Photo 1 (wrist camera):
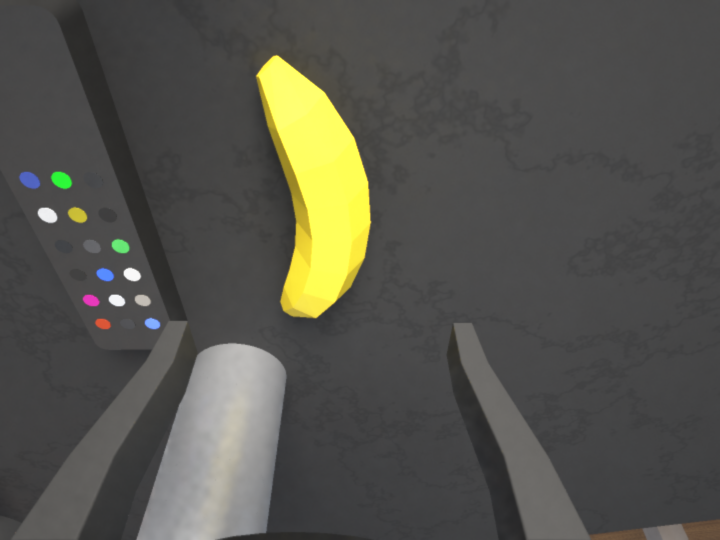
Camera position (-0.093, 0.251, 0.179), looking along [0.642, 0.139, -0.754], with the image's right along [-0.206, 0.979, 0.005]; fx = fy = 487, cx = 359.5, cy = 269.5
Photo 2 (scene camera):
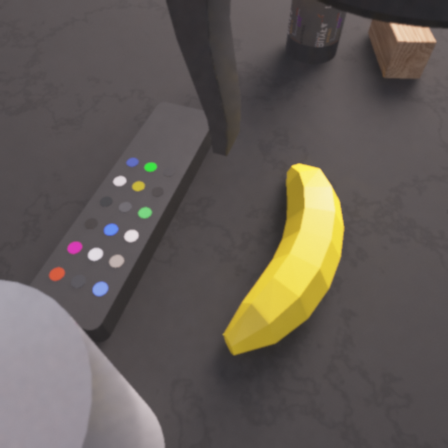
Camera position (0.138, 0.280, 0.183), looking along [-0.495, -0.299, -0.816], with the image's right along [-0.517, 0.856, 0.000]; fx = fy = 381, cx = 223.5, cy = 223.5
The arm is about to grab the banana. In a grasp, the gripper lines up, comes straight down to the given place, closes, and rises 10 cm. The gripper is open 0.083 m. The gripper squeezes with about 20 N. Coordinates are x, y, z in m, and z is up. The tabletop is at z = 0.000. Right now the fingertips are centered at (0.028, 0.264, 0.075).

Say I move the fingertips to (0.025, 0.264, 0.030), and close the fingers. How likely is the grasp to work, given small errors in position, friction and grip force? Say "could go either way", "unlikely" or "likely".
unlikely

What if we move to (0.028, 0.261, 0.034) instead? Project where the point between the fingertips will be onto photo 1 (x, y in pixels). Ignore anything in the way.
(320, 256)

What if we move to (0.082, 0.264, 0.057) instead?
(304, 389)
